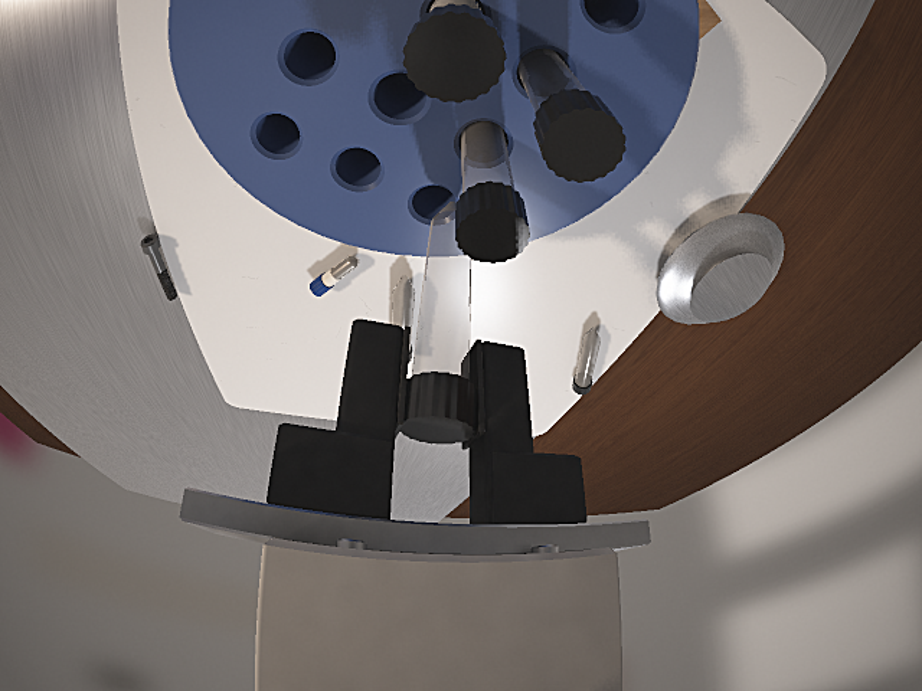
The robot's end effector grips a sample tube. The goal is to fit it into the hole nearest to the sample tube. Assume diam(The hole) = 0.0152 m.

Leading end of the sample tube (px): (453,205)
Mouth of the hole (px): (433,205)
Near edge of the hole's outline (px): (434,187)
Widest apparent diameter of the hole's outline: 44 px
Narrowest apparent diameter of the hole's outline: 35 px
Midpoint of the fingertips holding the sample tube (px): (437,345)
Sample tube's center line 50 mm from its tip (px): (444,323)
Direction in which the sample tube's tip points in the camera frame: [0.05, -0.84, 0.54]
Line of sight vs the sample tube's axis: 36 degrees
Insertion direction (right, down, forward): [0.02, -0.85, 0.53]
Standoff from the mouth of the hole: 1.3 mm
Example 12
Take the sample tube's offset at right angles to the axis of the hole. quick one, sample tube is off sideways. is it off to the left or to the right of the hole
to the right
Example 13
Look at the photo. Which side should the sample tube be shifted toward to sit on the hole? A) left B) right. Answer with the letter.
A
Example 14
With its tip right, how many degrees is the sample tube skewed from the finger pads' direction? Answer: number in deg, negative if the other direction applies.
3
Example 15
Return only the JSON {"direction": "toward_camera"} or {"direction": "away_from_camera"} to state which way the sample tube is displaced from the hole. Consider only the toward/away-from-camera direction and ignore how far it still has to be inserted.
{"direction": "toward_camera"}
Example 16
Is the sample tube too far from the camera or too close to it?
Too close to the camera, by 1.6 mm.
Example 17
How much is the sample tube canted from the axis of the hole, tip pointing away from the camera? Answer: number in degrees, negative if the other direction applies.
0
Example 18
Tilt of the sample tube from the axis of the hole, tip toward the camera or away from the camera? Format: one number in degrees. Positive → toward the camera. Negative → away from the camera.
0
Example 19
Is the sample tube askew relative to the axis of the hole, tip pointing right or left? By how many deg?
Right, 2 degrees
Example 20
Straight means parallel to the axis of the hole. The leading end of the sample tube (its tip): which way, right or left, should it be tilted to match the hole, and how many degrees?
Left, 2°
